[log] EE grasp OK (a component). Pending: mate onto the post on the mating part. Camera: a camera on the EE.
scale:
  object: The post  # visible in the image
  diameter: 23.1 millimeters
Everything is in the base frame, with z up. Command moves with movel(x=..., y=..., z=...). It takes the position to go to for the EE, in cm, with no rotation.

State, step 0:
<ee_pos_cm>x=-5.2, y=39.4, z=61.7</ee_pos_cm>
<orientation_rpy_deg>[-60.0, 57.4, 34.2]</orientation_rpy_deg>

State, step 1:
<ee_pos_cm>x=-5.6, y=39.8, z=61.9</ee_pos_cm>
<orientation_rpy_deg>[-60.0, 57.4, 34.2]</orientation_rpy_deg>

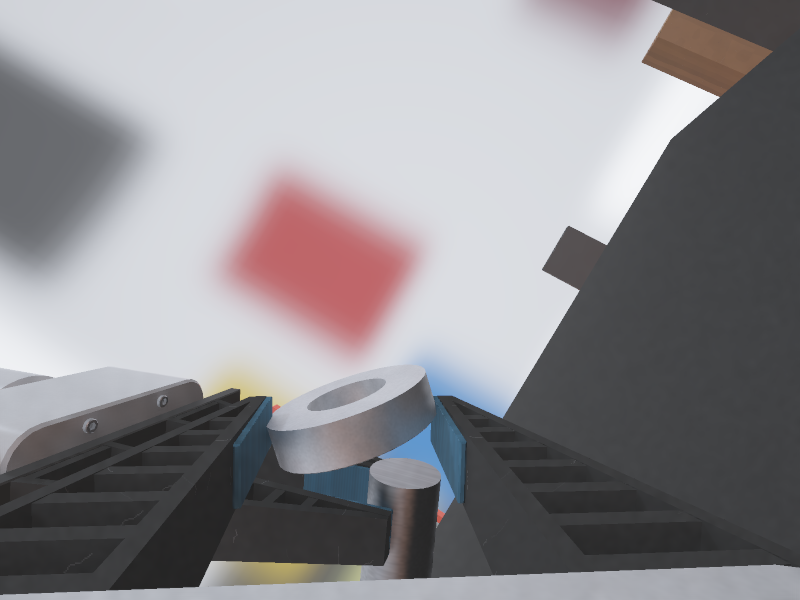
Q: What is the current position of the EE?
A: x=-5.6, y=39.8, z=61.9

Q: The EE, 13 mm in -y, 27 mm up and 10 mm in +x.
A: movel(x=-4.6, y=38.5, z=64.6)

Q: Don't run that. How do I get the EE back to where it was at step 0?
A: movel(x=-5.2, y=39.4, z=61.7)

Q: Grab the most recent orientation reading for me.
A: [-60.0, 57.4, 34.2]
